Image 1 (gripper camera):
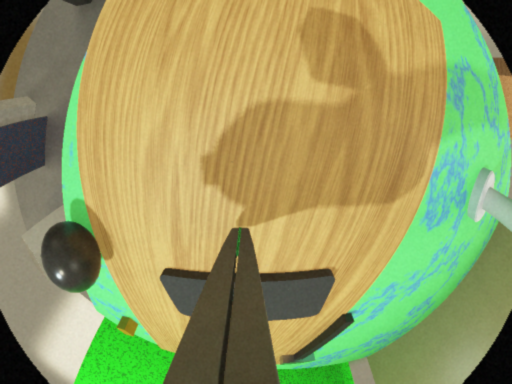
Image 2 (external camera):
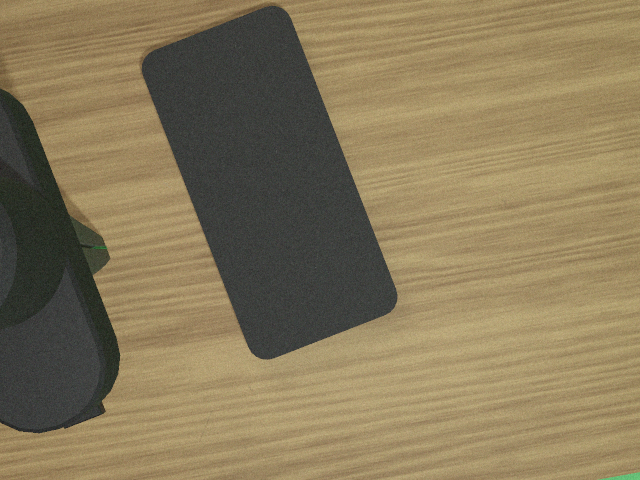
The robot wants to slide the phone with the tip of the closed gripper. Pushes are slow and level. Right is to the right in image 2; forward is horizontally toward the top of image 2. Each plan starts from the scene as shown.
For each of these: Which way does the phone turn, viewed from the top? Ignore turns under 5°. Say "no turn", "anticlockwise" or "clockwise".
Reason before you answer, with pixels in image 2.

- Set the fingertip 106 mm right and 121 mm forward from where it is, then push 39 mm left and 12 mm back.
Center of mass: (270, 183)
Path: (318, 3) to (240, 27)
Looking along the push, its line passes 78 mm right of the center of mass.
Pushing on the right turns it counterclockwise.
Answer: anticlockwise

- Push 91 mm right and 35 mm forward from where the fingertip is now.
Center of mass: (270, 183)
Path: (102, 249) to (288, 177)
Looking along the push, its line passes 1 mm right of the center of mass.
That leaves almost no lever to turn it.
Answer: no turn

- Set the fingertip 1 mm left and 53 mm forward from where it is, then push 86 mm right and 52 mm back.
Center of mass: (270, 183)
Path: (100, 140) to (275, 246)
Looking along the push, its line passes 25 mm right of the center of mass.
Pushing on the right turns it counterclockwise.
Answer: anticlockwise

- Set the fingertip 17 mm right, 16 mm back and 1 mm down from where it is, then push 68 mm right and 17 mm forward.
Center of mass: (270, 183)
Path: (138, 281) to (277, 247)
Looking along the push, its line passes 32 mm right of the center of mass.
Pushing on the right turns it counterclockwise.
Answer: anticlockwise

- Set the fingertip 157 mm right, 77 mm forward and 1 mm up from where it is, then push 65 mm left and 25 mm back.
Center of mass: (270, 183)
Path: (422, 92) to (289, 144)
Looking along the push, its line passes 14 mm right of the center of mass.
Pushing on the right turns it counterclockwise.
Answer: anticlockwise

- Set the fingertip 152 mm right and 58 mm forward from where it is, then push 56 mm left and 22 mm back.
Center of mass: (270, 183)
Path: (412, 131) to (298, 175)
Looking along the push, its line passes 1 mm left of the center of mass.
That leaves almost no lever to turn it.
Answer: no turn

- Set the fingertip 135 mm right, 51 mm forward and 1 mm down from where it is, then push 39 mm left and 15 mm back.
Center of mass: (270, 183)
Path: (377, 145) to (298, 175)
Looking along the push, its line passes 2 mm left of the center of mass.
That leaves almost no lever to turn it.
Answer: no turn

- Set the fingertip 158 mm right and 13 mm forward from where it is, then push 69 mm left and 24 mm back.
Center of mass: (270, 183)
Path: (424, 222) to (283, 270)
Looking along the push, its line passes 43 mm left of the center of mass.
Pushing on the left turns it clockwise.
Answer: clockwise
